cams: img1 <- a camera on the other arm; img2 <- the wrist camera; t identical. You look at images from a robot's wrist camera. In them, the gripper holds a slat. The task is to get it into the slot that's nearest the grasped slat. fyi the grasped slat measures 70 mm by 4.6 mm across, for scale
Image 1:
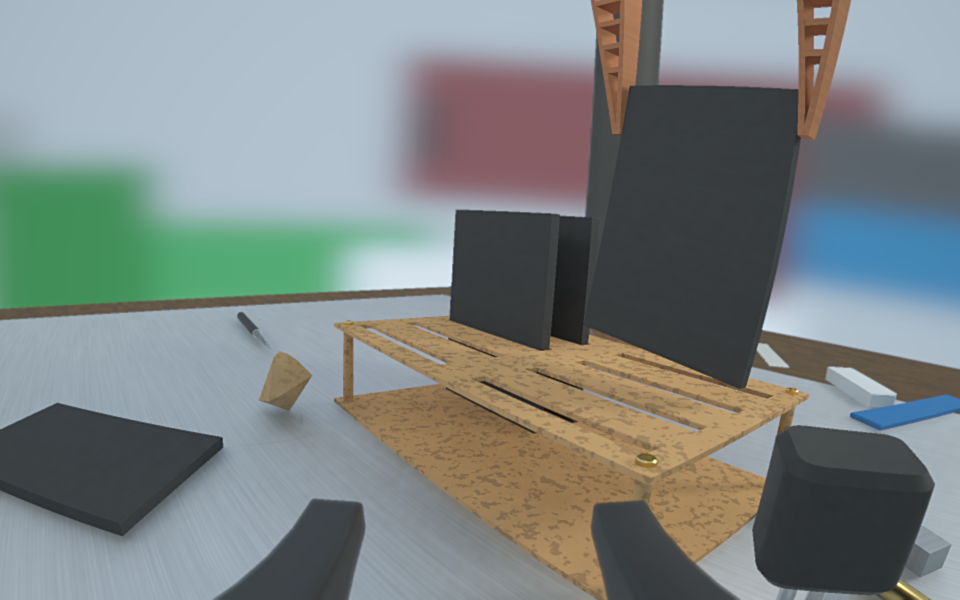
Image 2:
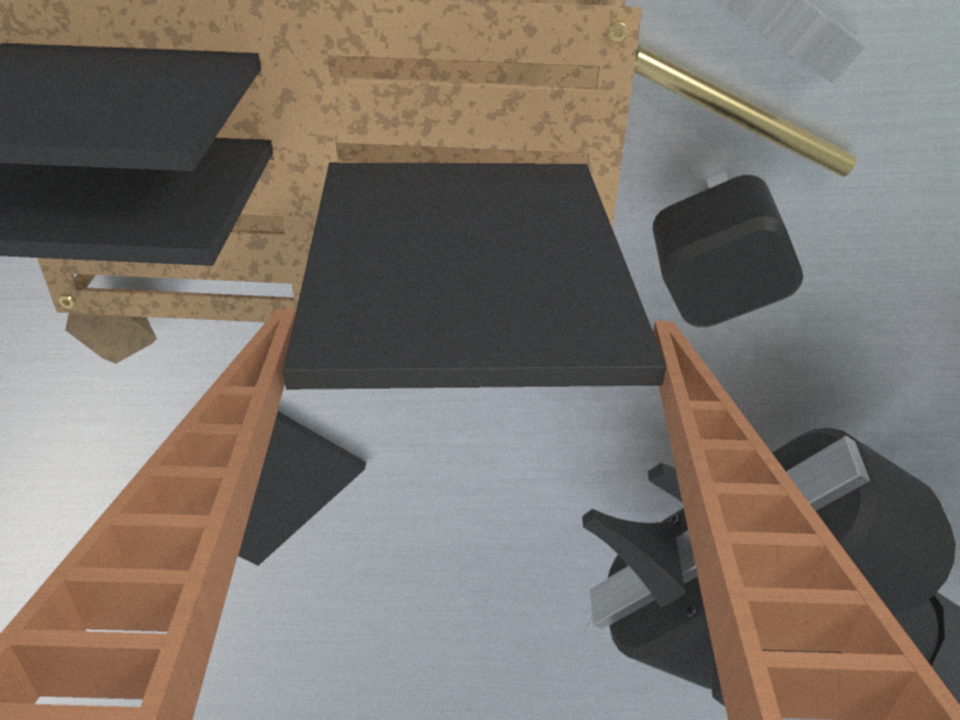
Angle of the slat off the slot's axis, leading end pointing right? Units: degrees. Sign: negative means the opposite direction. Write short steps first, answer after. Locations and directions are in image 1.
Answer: Leading end at [657, 353]
50 mm back along its center line: [689, 212]
If it were straight, that would be at [672, 209]
The difference has a component of 17.9 px right
At about 2.9 px/mm, that's 17.9 / 2.9 = 6.2 mm
Its back end leans asin(6.2 / 50) = 7° that way, so its leading end points left
So: -7
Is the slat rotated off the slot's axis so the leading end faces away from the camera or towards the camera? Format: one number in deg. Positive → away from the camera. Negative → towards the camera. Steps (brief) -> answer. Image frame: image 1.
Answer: If it were straight, the slat would be seen about 78° from end-on
It's seen about 78° from end-on
Its back end leans 78 - 78 = 0°
So: 0
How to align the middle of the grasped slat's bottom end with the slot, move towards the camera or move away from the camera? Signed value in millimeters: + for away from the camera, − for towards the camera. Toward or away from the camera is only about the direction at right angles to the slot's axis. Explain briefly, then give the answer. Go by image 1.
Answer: Image 1: leading end at [657, 353], slot at [651, 383]
Image 2: leading end at [458, 170], slot at [461, 158]
Let g be the gap along the axis, d the offset away from image 1's camera, and s the offset to the right in image 1
s ≈ 0.9 mm
In image 1 it looks 10.6 mm out along the axis: 0.96 g + 0.27 d = 10.6
In image 2 it looks 3.2 mm out along the axis: 0.45 g - 0.68 d - 0.59 s = 3.2
Solving: g = 10.6 mm, d = 1.5 mm
So: -1.5
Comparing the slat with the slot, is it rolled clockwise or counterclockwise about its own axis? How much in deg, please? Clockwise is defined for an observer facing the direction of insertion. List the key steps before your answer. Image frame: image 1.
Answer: Across its leading end, its midline runs from [587, 325] to [742, 388]
Matched to the slot, that would run from [586, 325] to [743, 388]
So it's rolled about 0°
So: 0 degrees
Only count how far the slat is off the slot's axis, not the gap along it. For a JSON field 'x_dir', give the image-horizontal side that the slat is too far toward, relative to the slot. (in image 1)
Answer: right
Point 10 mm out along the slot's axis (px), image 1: [654, 356]
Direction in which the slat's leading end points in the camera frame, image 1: [-0.18, 0.97, 0.18]
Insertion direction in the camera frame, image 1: [-0.06, 0.99, 0.14]
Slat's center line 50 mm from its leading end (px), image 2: [466, 259]
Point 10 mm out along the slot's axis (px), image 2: [459, 175]
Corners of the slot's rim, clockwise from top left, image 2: [335, 143], [589, 153], [587, 174], [337, 163]
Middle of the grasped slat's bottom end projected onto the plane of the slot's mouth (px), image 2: [461, 153]
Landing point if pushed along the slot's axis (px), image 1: [653, 382]
